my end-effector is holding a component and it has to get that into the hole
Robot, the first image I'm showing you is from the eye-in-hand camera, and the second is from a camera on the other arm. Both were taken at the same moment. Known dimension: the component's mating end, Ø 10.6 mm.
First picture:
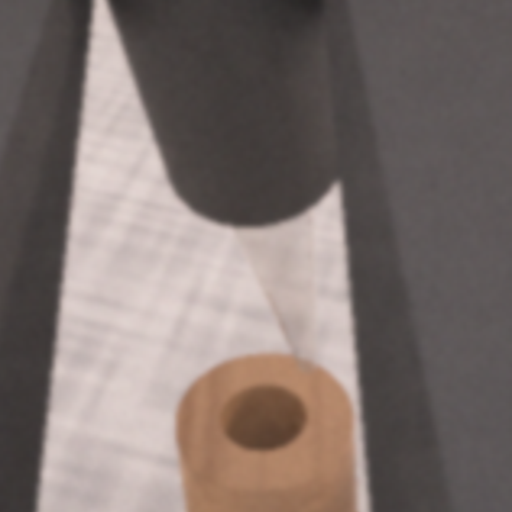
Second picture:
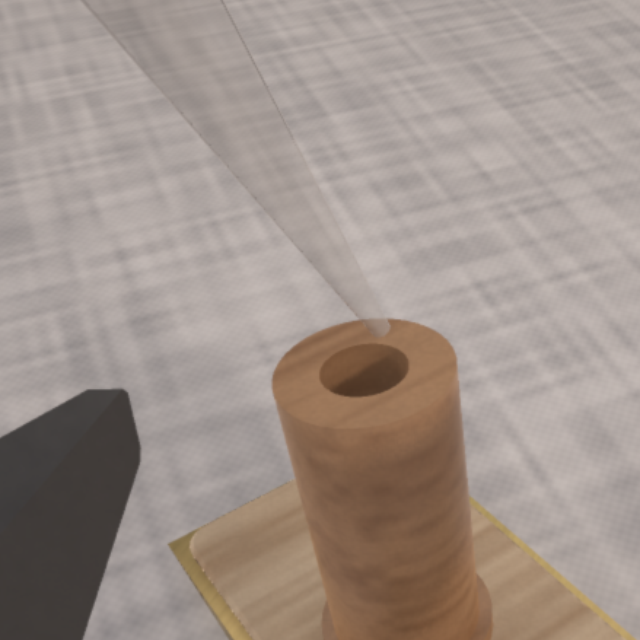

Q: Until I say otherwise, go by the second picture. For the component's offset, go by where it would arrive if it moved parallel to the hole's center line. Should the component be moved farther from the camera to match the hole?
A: Yes
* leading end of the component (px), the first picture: (308, 364)
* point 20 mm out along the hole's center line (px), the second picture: (337, 217)
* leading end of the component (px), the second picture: (381, 330)
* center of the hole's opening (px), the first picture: (263, 416)
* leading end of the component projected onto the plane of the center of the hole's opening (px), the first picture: (311, 416)

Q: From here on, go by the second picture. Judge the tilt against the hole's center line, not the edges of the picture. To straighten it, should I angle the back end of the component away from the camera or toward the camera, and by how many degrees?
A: Away from the camera, 7 degrees

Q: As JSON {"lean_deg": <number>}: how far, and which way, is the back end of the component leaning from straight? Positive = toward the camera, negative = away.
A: {"lean_deg": 7}
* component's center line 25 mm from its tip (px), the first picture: (283, 263)
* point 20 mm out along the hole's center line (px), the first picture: (252, 293)
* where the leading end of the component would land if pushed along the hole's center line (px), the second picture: (391, 391)
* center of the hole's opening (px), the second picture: (364, 369)
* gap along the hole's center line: 8.6 mm

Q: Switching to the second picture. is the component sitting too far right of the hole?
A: yes

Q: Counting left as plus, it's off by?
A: -2.7 mm
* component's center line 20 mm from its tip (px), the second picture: (286, 190)

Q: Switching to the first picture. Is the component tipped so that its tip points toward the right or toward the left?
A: Its tip points toward the right.

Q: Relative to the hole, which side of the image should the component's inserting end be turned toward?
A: Left
